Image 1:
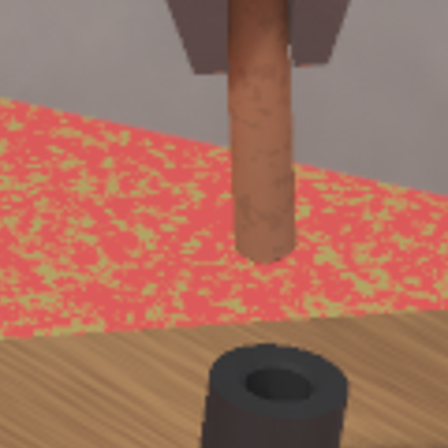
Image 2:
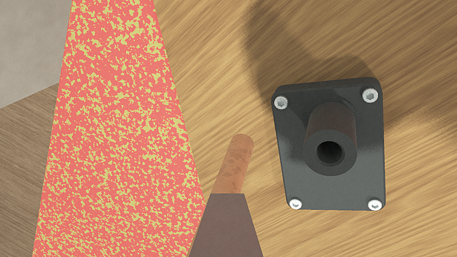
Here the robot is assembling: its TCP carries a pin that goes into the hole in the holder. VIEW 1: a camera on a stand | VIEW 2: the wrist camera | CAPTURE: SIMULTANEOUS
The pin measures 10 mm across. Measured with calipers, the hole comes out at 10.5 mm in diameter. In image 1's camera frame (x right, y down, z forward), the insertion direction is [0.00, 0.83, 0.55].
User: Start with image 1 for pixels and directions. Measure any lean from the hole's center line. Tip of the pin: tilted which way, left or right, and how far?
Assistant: 9° to the right
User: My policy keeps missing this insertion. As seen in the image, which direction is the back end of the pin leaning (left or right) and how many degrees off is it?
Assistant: Left, 9 degrees
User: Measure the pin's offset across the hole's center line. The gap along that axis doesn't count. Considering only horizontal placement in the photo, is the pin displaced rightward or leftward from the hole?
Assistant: It's displaced leftward.
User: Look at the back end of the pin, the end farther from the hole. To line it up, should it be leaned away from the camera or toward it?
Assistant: Away
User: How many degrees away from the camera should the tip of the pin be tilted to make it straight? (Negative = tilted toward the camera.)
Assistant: -4°
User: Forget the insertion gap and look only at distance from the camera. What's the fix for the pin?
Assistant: Move it toward the camera.
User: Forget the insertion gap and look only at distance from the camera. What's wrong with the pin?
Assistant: Too far from the camera.
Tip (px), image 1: [265, 251]
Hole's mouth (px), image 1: [279, 380]
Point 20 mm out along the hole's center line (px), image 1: [295, 271]
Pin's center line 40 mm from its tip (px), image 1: [257, 41]
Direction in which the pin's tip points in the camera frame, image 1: [0.17, 0.80, 0.57]
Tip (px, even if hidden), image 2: [243, 141]
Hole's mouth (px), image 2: [329, 153]
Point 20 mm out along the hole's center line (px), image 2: [326, 180]
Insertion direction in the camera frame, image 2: [0.28, -0.42, 0.87]
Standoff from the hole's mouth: 2.6 mm
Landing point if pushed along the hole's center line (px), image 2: [244, 138]
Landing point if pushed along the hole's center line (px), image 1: [263, 264]
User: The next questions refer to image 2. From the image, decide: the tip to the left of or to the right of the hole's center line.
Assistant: Left
